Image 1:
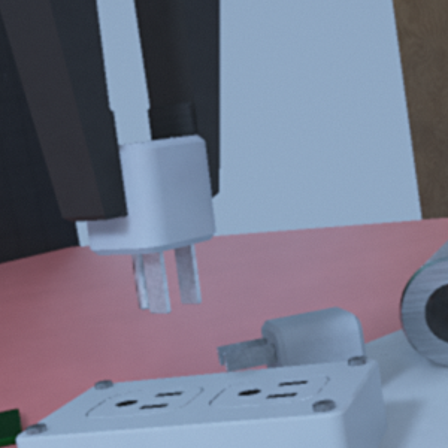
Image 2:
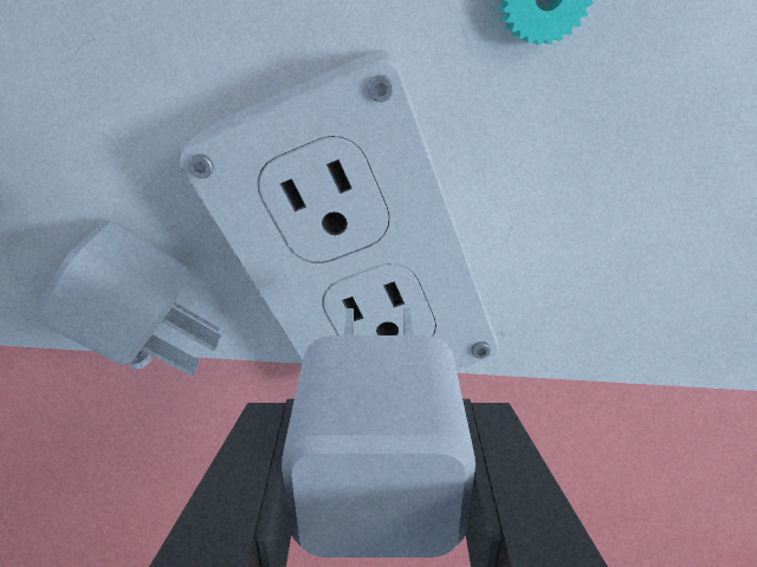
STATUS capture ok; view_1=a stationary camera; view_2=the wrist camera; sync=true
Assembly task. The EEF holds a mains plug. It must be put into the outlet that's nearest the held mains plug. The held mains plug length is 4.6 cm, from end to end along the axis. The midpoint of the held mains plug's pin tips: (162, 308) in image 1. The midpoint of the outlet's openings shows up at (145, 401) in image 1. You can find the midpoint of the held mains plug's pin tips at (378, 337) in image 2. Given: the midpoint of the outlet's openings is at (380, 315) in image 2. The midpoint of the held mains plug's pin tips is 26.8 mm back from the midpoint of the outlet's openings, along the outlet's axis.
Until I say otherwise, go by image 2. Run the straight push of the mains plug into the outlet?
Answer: No. Tilt the mains plug's tail end 2 deg away from the camera, pivoting on its tip. Twist it 22 deg counterclockwise, as seen from its tail end. Move the mains plug 0.001 m right and 0.012 m away from the camera. Then slide it straight in.
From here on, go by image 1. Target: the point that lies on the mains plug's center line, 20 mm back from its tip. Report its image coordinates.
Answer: (152, 236)
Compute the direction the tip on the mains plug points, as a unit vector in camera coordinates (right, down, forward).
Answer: [0.13, 0.98, 0.17]
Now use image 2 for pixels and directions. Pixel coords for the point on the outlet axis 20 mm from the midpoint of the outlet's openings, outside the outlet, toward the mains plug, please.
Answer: (381, 360)
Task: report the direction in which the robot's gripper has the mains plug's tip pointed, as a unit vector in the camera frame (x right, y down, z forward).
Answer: [0.00, -0.48, 0.88]
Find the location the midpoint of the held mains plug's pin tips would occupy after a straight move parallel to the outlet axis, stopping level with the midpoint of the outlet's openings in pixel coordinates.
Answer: (376, 279)
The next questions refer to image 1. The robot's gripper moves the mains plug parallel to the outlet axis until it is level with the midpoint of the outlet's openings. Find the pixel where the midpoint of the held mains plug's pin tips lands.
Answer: (179, 401)
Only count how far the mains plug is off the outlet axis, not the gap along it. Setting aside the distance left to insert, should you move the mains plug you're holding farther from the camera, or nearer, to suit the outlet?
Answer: Farther
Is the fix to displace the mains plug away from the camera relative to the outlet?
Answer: Yes
